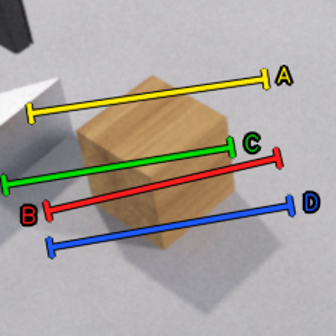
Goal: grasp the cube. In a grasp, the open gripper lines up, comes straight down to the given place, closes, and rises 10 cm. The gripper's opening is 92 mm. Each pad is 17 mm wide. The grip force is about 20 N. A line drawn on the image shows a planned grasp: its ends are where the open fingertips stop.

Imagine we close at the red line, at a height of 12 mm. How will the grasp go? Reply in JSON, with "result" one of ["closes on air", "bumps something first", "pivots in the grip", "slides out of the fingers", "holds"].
{"result": "holds"}
